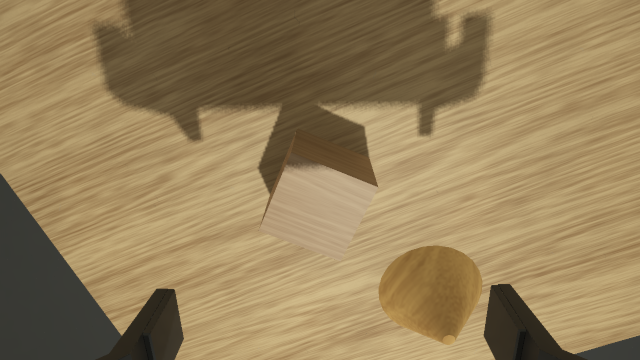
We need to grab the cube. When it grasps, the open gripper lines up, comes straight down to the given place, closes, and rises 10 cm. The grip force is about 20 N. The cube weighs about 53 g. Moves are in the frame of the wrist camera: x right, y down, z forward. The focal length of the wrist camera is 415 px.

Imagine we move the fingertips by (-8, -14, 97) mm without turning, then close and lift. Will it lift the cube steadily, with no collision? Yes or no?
No

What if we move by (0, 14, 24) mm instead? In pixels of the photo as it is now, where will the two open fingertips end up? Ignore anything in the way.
(199, 329) and (462, 326)
